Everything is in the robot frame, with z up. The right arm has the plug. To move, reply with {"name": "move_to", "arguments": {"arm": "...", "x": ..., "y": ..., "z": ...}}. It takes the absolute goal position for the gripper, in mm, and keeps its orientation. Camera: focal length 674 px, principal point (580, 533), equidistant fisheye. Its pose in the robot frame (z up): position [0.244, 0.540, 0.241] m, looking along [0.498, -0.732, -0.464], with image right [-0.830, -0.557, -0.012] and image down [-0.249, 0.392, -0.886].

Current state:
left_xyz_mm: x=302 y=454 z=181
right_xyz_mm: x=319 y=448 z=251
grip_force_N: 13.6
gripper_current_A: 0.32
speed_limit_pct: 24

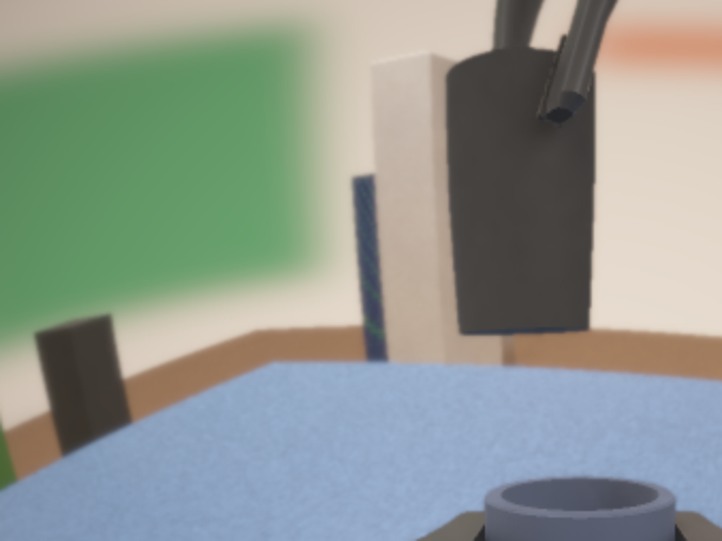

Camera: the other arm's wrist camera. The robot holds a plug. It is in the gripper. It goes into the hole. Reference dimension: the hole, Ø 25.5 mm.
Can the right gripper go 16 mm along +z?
{"name": "move_to", "arguments": {"arm": "right", "x": 319, "y": 448, "z": 267}}
